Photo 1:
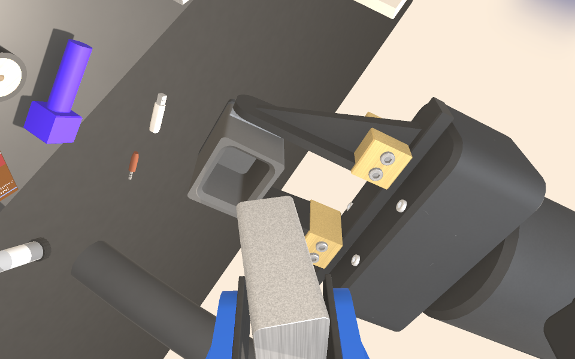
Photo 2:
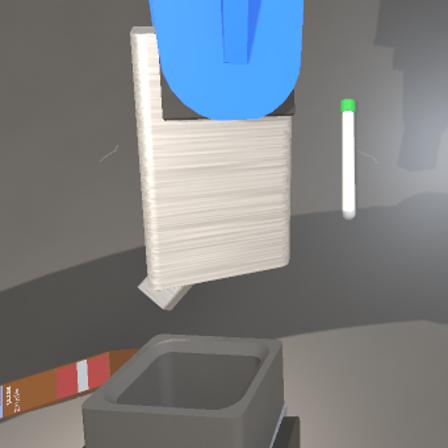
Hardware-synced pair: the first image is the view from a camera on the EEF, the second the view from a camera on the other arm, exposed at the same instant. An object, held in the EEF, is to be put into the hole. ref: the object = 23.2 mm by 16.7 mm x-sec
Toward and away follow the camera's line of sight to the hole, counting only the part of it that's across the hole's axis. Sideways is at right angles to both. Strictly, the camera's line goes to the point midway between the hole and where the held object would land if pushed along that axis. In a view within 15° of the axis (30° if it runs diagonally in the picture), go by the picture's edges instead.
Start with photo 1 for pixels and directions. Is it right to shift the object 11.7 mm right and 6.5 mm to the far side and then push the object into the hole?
Not yet. That move goes the wrong way. Swing the object's tail end 9 deg left, pivoting on its tip. Turn it 32 deg clockwise, as seen from its tail end. Shift the object 11.7 mm left and 6.5 mm to the far side. Then push it straight in.
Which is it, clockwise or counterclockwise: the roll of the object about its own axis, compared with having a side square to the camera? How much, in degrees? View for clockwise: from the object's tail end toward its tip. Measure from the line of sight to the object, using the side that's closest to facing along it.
Clockwise, 6 deg
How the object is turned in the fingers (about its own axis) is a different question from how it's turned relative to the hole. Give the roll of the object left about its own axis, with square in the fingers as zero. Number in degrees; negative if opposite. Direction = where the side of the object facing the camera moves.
0
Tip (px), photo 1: [266, 227]
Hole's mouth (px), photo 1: [234, 182]
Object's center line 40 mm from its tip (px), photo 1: [291, 349]
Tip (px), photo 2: [218, 254]
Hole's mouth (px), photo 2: [192, 370]
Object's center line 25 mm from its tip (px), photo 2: [215, 124]
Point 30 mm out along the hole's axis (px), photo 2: [185, 233]
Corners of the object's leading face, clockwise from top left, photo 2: [148, 243], [270, 225], [291, 265], [148, 293]
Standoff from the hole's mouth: 29.0 mm
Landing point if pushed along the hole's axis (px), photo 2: [225, 398]
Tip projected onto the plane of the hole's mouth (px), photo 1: [267, 170]
